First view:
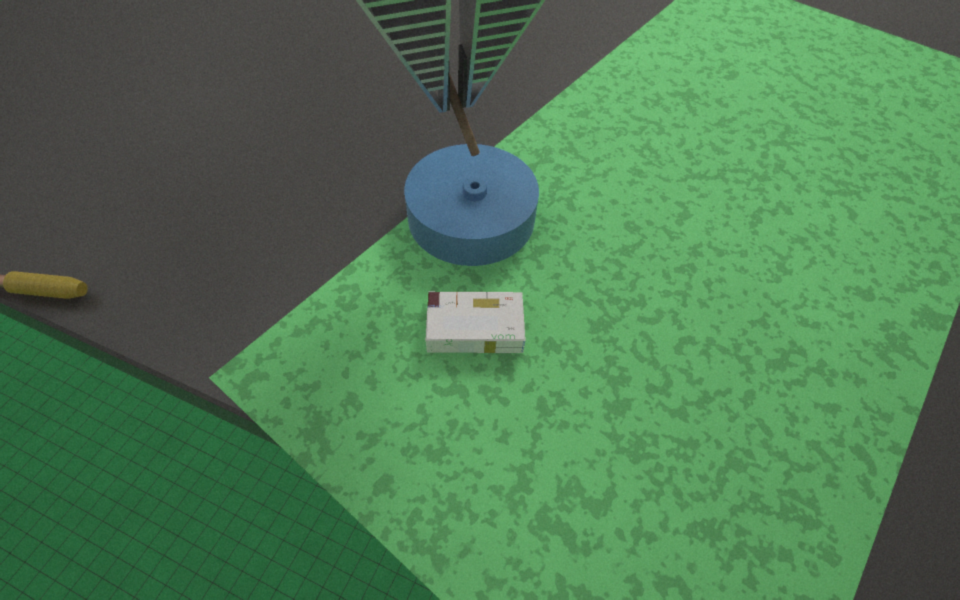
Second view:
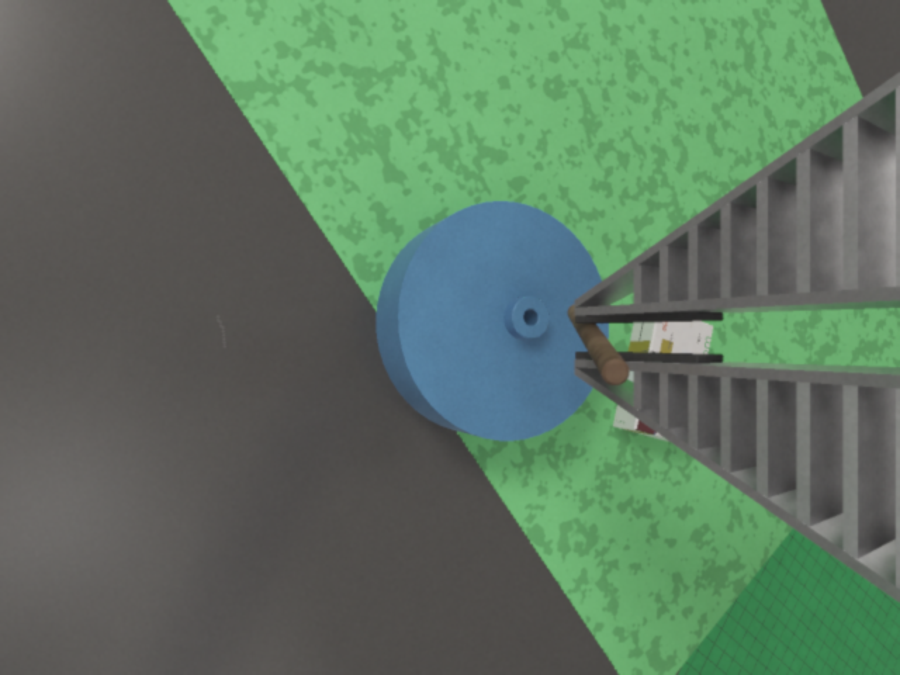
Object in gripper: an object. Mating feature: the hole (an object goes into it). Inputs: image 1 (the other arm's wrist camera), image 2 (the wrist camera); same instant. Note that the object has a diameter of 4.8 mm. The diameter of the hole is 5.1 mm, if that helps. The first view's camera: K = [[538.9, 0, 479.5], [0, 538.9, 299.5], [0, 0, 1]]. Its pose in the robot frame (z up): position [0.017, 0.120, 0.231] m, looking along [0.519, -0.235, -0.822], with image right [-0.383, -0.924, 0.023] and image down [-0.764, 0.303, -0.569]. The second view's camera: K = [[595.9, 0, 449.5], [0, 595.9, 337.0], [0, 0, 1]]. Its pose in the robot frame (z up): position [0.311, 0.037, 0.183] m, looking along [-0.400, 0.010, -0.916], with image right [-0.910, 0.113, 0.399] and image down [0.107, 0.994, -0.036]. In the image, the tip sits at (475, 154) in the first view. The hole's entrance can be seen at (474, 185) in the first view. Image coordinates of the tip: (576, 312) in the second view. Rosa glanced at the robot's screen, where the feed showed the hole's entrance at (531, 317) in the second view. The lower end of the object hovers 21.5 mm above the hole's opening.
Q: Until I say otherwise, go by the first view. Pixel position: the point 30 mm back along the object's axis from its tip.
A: (453, 96)
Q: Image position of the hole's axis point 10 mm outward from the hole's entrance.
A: (475, 171)
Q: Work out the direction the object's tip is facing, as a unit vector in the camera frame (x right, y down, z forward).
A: [0.36, 0.79, 0.49]
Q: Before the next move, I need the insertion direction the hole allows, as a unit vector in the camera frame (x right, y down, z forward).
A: [-0.02, 0.57, 0.82]
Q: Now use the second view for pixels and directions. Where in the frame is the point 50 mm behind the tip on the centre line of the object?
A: (608, 361)
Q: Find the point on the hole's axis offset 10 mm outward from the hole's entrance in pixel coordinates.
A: (549, 315)
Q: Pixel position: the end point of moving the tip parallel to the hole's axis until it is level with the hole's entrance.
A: (534, 317)
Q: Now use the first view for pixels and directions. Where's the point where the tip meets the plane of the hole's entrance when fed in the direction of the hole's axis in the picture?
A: (475, 186)
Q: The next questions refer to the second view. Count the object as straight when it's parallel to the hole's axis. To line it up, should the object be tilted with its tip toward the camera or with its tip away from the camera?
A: Tilt it 30.1° with its tip toward the camera.
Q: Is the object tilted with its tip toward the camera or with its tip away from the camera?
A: It's tilted 30.1° with its tip away from the camera.
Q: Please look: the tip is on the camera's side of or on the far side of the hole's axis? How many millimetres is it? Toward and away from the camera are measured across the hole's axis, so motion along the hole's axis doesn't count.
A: far side, 1 mm
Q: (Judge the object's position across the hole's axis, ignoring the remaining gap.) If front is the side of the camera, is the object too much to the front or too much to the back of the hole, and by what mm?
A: Too much to the back, 1 mm.
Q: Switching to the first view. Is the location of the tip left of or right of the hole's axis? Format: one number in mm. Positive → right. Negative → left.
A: 0
